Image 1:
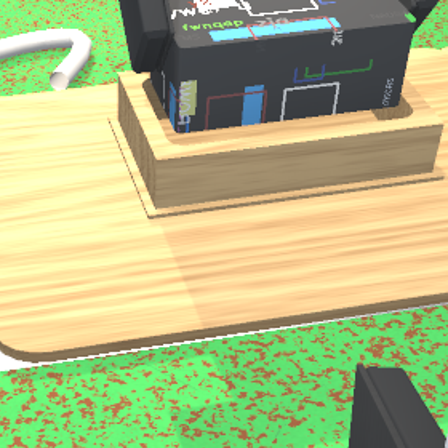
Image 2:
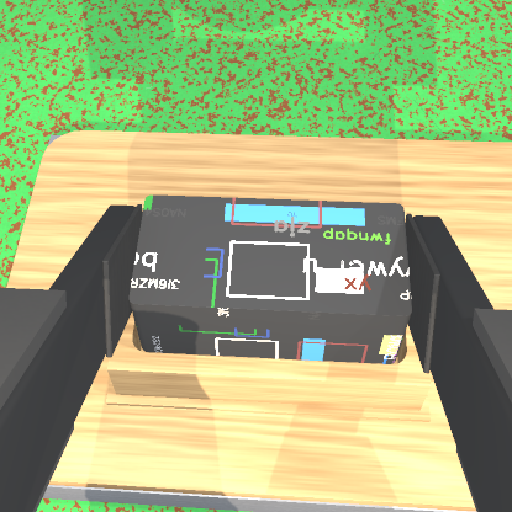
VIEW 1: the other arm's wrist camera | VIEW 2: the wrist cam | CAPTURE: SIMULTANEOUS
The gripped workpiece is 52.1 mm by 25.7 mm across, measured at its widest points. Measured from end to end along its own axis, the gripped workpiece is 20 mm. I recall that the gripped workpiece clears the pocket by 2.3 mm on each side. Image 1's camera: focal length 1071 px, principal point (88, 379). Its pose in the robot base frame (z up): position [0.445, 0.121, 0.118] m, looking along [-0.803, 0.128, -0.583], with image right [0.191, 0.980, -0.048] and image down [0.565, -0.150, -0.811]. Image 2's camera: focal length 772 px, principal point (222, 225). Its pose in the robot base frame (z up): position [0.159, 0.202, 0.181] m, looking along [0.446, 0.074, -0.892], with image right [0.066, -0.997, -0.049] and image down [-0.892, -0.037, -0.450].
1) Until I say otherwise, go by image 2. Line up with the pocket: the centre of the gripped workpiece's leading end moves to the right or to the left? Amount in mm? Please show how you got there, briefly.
Leading end at (269, 303), pocket at (269, 294)
Gap along the axis ≈ 0.2 mm
Pushed straight in, it lands at (269, 303)
Its miss has a component of 0.2 px to the left
Scale that way ≈ 4.67 px/mm
Offset = 0.2 / 4.67 = 0.0 mm
Answer: 0.0 mm
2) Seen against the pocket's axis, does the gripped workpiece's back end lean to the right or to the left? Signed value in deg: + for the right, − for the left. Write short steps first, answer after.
Leading end at (269, 303)
20 mm back along its center line: (270, 251)
If it were straight, that would be at (270, 251)
The difference has a component of 0.1 px to the right
At about 5.2 px/mm, that's 0.1 / 5.2 = 0.0 mm
Its back end leans asin(0.0 / 20) = 0° that way
Answer: 0
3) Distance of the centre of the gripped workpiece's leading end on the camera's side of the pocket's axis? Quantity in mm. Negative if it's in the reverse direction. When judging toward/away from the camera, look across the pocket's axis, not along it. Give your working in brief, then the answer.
Image 2: leading end at (269, 303), pocket at (269, 294)
Image 1: leading end at (271, 91), pocket at (274, 97)
Let g be the gap along the axis, d the offset away from image 2's camera, and s the offset to the right in image 2
s ≈ 0.0 mm
In image 2 it looks -1.8 mm out along the axis: 0.51 g + 0.86 d = -1.8
In image 1 it looks 1.2 mm out along the axis: 0.87 g - 0.45 d - 0.19 s = 1.2
Solving: g = 0.2 mm, d = -2.2 mm
Answer: 2.2
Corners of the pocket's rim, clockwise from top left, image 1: (138, 78), (367, 52), (418, 116), (170, 147)
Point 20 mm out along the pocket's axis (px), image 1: (284, 13)
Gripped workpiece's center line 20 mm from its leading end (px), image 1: (280, 8)
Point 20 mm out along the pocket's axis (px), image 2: (271, 242)
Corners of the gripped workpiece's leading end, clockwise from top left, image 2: (156, 248), (389, 258), (396, 364), (140, 352)
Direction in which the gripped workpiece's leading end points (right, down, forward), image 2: [0.04, 0.58, 0.81]
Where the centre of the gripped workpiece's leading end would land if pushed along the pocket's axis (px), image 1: (271, 92)
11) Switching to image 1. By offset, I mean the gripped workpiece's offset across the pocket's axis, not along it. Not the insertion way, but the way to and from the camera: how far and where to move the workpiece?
2.1 mm closer to the camera
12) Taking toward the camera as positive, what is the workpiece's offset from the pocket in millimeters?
-2.1 mm
